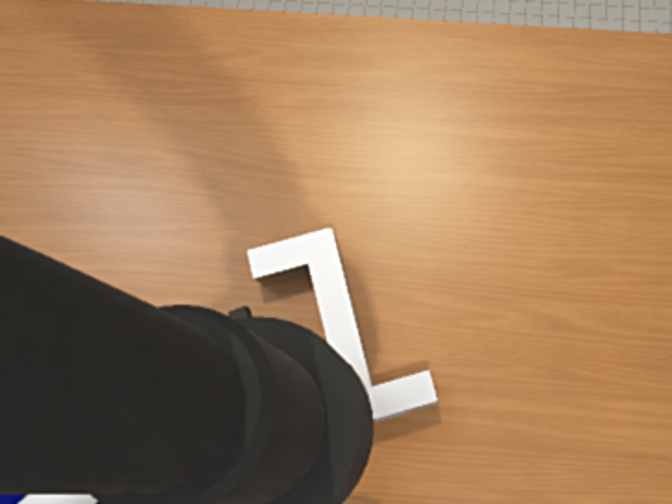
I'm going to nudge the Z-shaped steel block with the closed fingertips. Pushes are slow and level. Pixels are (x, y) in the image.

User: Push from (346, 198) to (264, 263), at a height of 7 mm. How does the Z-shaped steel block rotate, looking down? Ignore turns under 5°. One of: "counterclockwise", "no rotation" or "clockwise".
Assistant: counterclockwise
